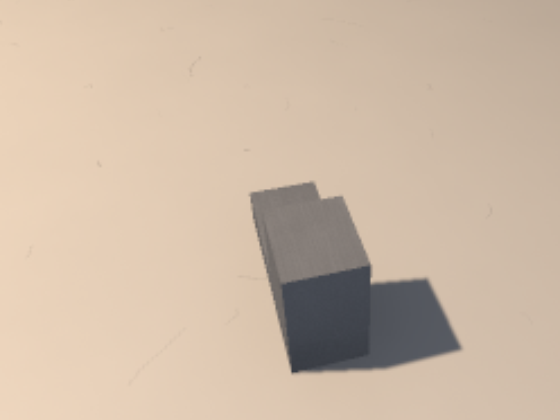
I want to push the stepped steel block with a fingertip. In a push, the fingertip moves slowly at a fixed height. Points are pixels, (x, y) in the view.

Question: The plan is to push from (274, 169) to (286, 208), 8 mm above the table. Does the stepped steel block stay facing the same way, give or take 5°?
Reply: Yes.
